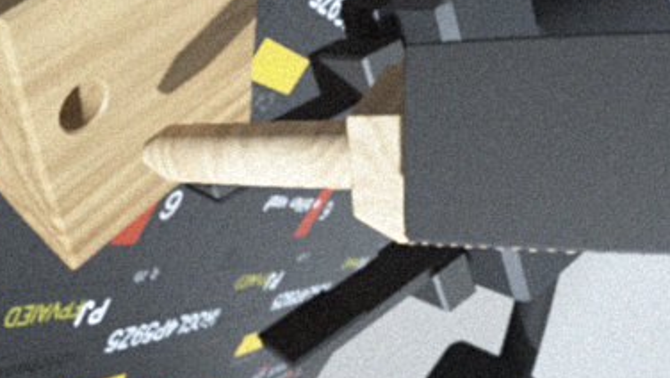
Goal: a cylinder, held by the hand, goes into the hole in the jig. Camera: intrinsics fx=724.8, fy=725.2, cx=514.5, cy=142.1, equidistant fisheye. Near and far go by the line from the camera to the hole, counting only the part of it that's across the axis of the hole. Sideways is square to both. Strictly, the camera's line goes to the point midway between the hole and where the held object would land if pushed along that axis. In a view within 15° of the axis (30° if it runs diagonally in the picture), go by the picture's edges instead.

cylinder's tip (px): (152, 152)
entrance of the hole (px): (83, 106)
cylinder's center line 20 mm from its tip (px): (236, 153)
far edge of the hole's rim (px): (96, 118)
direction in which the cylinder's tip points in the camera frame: [-0.94, 0.00, 0.34]
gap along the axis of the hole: 0.010 m
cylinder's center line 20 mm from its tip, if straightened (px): (233, 220)
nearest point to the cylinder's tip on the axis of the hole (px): (121, 141)
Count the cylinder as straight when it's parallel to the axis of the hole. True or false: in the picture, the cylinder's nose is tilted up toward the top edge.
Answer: False
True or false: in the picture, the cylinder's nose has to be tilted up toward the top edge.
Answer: True
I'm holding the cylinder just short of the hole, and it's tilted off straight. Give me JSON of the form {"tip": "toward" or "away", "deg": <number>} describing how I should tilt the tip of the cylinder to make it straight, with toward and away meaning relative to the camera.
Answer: {"tip": "toward", "deg": 25}
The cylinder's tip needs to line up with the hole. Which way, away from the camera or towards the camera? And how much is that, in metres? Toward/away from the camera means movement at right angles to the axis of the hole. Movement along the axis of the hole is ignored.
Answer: 0.010 m towards
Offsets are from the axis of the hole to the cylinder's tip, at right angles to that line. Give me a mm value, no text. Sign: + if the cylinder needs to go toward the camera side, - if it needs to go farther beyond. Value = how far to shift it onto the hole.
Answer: 10
